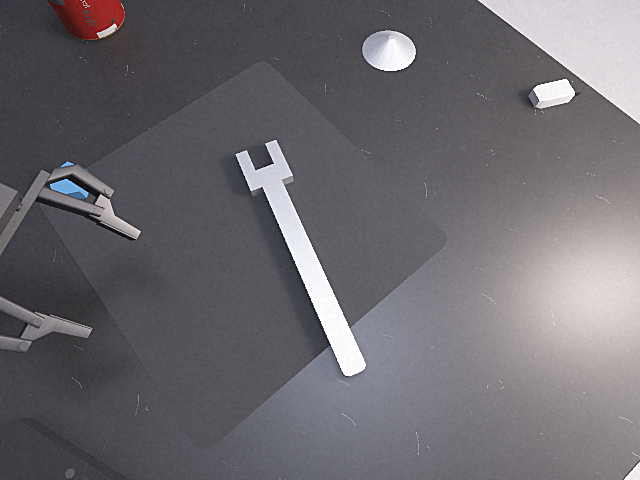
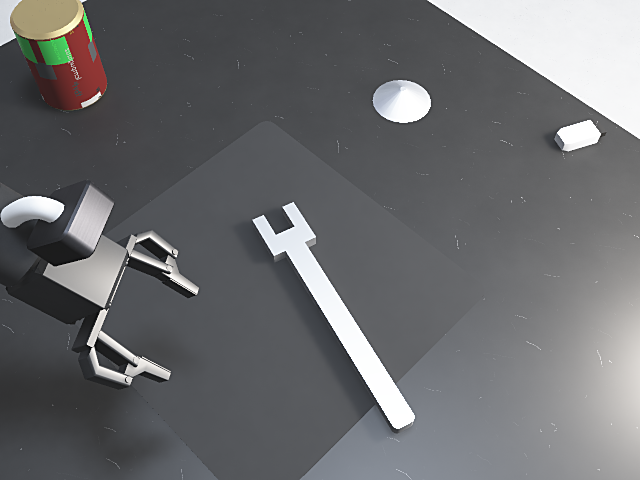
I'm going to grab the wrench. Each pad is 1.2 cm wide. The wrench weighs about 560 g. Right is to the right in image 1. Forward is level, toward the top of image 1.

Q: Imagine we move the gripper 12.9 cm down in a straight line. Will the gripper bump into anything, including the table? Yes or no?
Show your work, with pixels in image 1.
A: Path of the gripper's tip: [112, 282] to [174, 318]
Height above the table: 10.5 cm to -2.3 cm
After 10.2 cm, a finger hits the table at [144, 353].
Answer: Yes
